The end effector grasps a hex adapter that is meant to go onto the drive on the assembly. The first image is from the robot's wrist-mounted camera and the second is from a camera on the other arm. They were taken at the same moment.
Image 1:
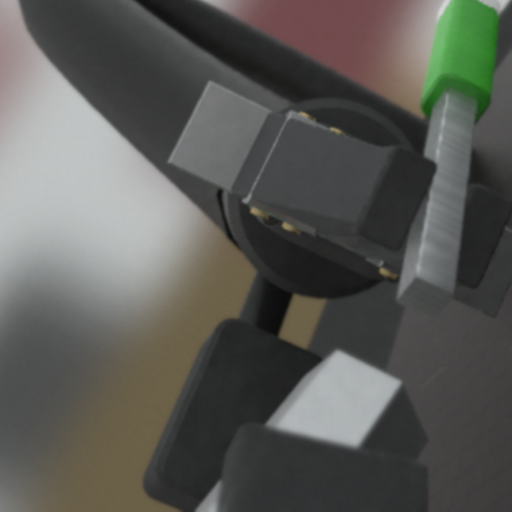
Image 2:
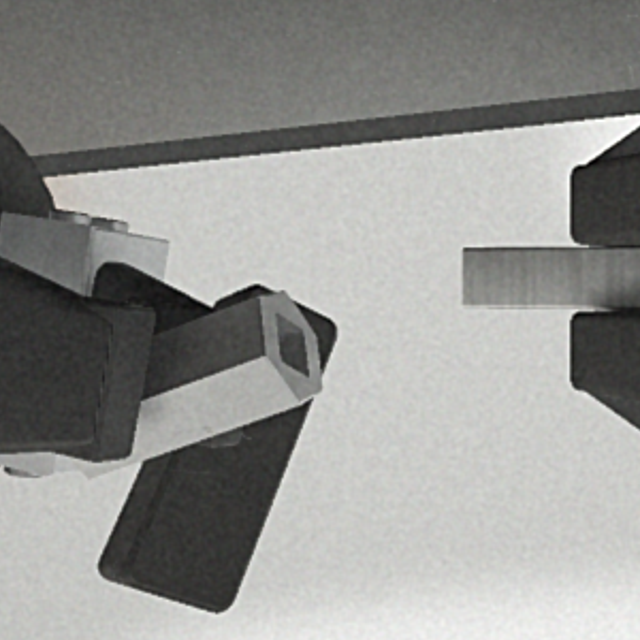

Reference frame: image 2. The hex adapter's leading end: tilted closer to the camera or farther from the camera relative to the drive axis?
Farther

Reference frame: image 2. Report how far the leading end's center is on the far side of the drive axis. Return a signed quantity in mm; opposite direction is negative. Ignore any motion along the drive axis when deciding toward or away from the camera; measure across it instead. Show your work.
Image 2: leading end at (292, 345), drive at (473, 277)
Image 1: leading end at (366, 405), drive at (425, 298)
Let g be the gap along the axis, d the offset away from image 2's camera, and s the offset downward in image 2
s ≈ 7.9 mm
In image 2 it looks 21.9 mm out along the axis: 0.93 g - 0.37 d + 0.01 s = 21.9
In image 1 it looks 12.5 mm out along the axis: 0.73 g - 0.64 d - 0.23 s = 12.5
Solving: g = 26.7 mm, d = 8.0 mm
Answer: 8.0

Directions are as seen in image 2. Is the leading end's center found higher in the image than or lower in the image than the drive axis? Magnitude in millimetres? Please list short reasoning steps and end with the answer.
Leading end at (292, 345), drive at (473, 277)
Gap along the axis ≈ 26.7 mm
Pushed straight on, it lands at (499, 350)
Its miss has a component of 71.9 px down in the image
Scale that way ≈ 9.12 px/mm
Offset = 71.9 / 9.12 = 7.9 mm
Answer: 7.9 mm lower

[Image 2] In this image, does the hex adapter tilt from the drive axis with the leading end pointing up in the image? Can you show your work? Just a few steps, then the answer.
Leading end at (292, 345)
20 mm back along its center line: (151, 396)
If it were straight, that would be at (155, 342)
The difference has a component of 53.7 px down in the image
At about 7.94 px/mm, that's 53.7 / 7.94 = 6.8 mm
Its rear end leans asin(6.8 / 20) = 20° that way, so its leading end points up in the image
Answer: Yes

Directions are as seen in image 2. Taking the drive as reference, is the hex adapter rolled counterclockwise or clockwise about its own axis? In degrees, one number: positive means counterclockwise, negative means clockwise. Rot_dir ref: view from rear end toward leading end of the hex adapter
23
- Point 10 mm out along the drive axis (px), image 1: (416, 353)
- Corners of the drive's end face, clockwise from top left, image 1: (416, 275), (455, 294), (434, 320), (395, 301)
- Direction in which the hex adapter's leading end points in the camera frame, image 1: [0.48, -0.47, 0.74]
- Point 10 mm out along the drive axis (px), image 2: (388, 277)
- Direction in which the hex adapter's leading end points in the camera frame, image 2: [0.93, -0.33, -0.17]
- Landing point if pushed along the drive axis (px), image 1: (399, 240)

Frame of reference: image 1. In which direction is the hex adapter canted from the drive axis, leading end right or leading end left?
Right

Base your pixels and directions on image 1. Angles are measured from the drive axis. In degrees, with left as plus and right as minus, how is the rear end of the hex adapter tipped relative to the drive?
+21°
